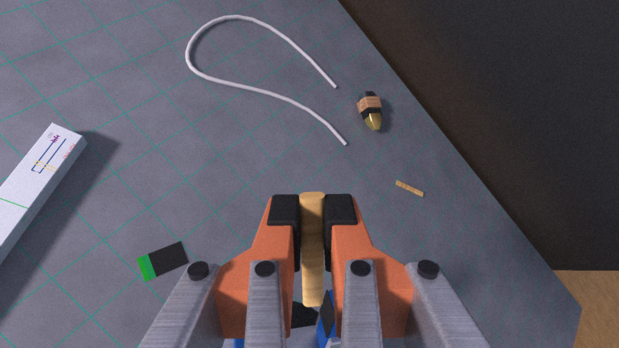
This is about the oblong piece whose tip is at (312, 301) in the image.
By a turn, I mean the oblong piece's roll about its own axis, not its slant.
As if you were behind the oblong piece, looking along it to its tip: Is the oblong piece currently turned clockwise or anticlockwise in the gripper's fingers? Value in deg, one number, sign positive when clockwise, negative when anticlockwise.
-4.8

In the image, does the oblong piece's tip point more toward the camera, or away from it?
away
